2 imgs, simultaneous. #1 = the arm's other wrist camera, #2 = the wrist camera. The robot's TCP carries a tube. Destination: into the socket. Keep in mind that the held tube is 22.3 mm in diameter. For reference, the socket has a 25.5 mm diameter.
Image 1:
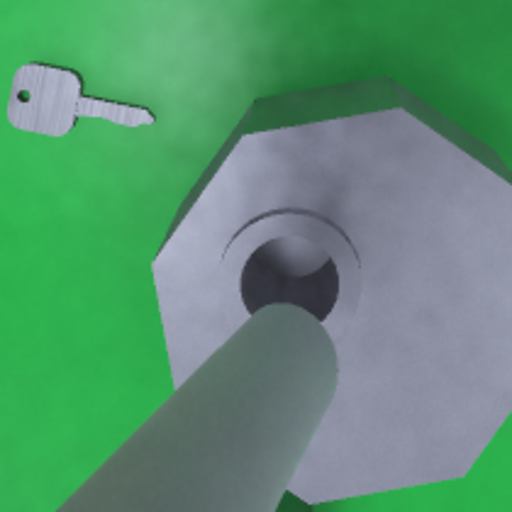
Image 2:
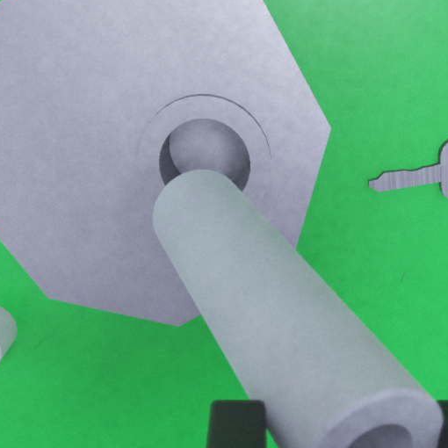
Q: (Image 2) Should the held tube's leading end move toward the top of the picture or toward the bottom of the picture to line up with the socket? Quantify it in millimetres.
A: Up, 3.7 mm
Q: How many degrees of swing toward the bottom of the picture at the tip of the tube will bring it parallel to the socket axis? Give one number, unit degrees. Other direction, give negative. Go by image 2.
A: 6.0
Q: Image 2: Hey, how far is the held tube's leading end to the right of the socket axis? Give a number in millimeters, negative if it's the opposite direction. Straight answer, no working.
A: 0.7
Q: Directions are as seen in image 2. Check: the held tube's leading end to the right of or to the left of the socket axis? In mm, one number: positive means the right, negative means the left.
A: 0.7
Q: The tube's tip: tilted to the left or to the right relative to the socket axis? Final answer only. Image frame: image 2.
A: Left
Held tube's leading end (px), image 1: (285, 363)
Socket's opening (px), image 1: (289, 284)
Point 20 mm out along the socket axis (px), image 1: (285, 339)
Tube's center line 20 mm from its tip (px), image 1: (245, 418)
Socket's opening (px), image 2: (204, 165)
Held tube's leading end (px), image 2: (198, 215)
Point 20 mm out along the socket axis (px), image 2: (199, 185)
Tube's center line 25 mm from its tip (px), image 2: (233, 262)
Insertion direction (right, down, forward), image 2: [0.00, -0.47, 0.88]
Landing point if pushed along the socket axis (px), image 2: (207, 179)
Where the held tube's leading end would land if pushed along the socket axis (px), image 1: (292, 270)
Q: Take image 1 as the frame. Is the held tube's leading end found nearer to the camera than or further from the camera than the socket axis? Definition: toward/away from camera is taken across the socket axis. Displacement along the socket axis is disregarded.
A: Nearer
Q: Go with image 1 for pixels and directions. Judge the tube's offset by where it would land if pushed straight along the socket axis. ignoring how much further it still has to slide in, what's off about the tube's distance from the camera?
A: it's too close
